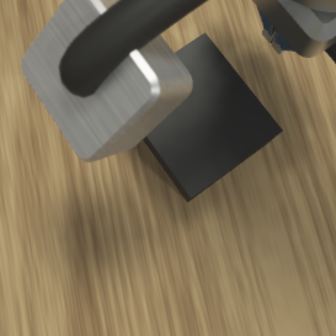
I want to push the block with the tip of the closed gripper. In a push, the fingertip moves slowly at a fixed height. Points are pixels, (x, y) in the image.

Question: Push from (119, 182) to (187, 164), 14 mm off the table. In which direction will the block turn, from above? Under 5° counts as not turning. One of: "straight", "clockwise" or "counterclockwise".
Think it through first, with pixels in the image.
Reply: In the image, it goes mostly right.
The center of mass is at (196, 120).
The push's line passes below the center of mass.
Pushing right, below the center of mass, turns it counterclockwise.
Answer: counterclockwise
